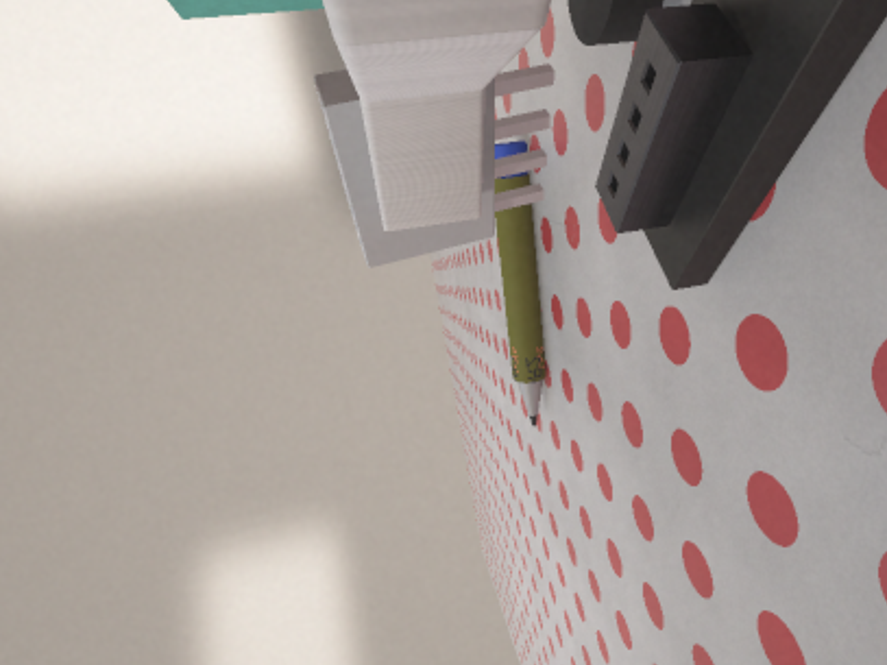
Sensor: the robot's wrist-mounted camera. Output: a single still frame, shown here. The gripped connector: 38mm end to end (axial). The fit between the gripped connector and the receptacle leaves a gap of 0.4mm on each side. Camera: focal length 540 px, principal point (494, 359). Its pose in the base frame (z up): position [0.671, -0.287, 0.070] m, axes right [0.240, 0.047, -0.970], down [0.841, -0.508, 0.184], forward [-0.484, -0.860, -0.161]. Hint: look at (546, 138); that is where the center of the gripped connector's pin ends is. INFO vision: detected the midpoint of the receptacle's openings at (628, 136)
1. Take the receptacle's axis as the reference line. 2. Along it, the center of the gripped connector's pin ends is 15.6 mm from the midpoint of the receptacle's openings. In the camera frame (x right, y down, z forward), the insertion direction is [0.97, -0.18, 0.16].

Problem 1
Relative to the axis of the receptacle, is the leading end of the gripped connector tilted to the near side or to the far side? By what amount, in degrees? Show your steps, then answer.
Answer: If it were straight, the gripped connector would be seen about 72° from end-on
It's seen about 69° from end-on
Its tail end leans 72 - 69 = 3° to the near side, so its leading end points to the far side
=> far side, 3 deg
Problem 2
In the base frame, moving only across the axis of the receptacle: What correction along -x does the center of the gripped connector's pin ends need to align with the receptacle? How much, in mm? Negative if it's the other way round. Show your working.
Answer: Move toward the bottom of the picture ≈ 1.4 mm, along [0.63, -0.78, 0.00]
Move to the far side ≈ -1.8 mm, along [-0.78, -0.63, 0.00]
x: 1.4 × 0.63 + -1.8 × -0.78 = 2.3 mm
=> -2.3
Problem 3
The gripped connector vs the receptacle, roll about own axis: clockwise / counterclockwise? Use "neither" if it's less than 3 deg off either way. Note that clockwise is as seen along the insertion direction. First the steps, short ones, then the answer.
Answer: Across its leading end, its midline runs from (541, 196) to (552, 67)
Matched to the receptacle, that would run from (538, 191) to (555, 72)
So it's rolled about 6° counterclockwise
=> counterclockwise
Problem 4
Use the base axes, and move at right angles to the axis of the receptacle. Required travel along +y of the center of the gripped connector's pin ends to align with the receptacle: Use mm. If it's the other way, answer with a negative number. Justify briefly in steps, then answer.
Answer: Move toward the bottom of the picture ≈ 1.4 mm, along [0.63, -0.78, 0.00]
Move to the far side ≈ -1.8 mm, along [-0.78, -0.63, 0.00]
y: 1.4 × -0.78 + -1.8 × -0.63 = 0.0 mm
=> 0.0
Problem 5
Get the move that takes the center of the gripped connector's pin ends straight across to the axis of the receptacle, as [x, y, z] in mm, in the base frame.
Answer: [2.2, 0.0, 0.0]
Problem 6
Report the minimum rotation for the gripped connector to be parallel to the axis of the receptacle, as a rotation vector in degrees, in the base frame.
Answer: [-1, -6, 0]
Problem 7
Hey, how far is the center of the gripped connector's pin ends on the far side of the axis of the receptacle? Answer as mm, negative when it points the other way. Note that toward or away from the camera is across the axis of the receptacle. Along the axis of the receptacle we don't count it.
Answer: 1.8
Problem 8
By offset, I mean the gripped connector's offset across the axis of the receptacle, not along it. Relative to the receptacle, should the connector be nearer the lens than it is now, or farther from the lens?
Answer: Nearer
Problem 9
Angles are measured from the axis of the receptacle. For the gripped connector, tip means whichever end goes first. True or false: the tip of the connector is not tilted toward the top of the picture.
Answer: False
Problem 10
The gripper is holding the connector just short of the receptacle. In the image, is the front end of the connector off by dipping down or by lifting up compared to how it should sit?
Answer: up
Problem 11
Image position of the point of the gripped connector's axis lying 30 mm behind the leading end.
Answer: (388, 173)
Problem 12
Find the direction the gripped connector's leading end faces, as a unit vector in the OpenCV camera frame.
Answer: [0.94, -0.28, 0.19]
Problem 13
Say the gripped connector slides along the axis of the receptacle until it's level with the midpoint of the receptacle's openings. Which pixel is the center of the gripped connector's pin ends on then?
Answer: (624, 129)
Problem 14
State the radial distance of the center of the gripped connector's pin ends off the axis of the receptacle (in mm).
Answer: 2.2 mm
